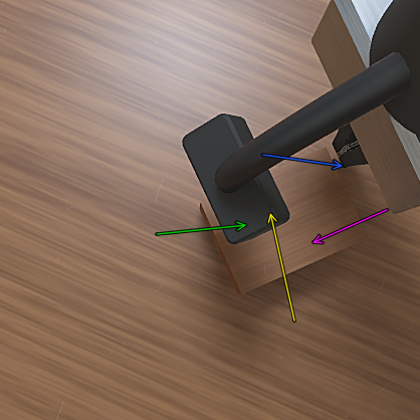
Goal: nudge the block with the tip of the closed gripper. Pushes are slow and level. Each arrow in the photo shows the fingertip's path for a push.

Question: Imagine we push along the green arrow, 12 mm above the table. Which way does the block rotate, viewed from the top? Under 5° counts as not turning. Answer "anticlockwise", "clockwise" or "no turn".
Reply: no turn
